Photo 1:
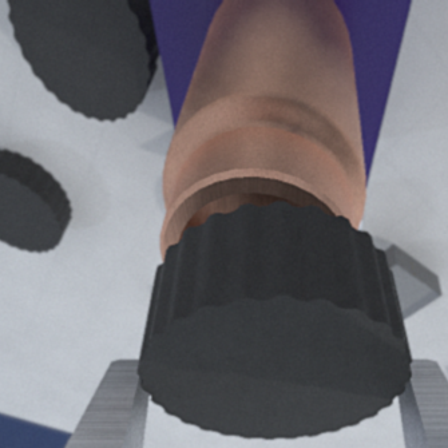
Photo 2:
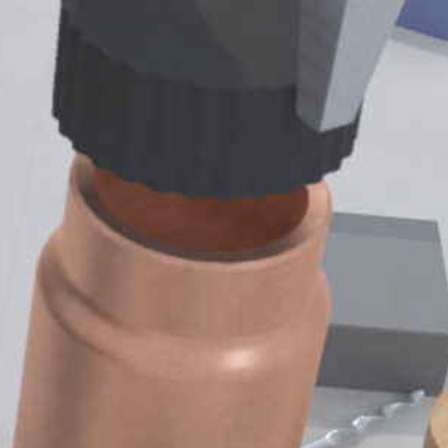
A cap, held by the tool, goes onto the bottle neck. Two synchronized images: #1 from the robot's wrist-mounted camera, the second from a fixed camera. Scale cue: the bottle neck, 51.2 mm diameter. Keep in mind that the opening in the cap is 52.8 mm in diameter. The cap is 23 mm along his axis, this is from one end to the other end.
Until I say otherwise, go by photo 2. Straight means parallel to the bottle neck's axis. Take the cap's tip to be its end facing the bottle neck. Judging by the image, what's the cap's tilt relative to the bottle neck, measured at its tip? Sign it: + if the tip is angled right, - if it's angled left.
2.1°
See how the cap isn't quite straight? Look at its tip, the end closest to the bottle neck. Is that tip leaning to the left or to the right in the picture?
Right
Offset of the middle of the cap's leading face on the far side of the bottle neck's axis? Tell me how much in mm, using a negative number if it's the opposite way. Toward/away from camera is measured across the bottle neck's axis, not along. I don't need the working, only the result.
5
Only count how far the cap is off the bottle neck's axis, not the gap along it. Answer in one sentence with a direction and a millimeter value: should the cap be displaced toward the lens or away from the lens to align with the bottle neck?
It should be displaced 5 mm toward the lens.
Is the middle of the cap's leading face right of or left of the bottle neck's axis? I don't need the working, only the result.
left
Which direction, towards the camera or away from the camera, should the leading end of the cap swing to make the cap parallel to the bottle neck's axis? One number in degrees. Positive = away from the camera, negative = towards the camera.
3.1
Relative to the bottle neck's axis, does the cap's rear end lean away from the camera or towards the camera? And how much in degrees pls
away, 3.1°
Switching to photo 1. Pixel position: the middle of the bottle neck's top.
[257, 269]
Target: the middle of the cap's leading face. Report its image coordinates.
[272, 309]
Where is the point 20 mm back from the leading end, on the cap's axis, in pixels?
[273, 377]
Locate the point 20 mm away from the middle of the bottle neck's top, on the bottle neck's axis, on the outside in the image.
[250, 328]
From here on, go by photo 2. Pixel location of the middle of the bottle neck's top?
[201, 184]
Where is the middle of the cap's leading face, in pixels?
[204, 116]
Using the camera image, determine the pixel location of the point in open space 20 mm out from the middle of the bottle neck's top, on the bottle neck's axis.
[216, 98]
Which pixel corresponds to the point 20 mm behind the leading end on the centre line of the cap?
[216, 24]
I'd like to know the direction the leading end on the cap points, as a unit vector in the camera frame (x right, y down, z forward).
[-0.07, 0.79, 0.61]
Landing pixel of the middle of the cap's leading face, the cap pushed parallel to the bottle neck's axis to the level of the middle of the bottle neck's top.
[195, 168]
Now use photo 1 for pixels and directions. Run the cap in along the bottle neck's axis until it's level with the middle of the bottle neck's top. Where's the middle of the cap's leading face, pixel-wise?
[275, 275]
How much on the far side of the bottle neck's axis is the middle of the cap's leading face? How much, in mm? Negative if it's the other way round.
2
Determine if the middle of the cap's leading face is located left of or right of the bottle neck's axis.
right
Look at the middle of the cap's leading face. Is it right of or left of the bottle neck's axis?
right
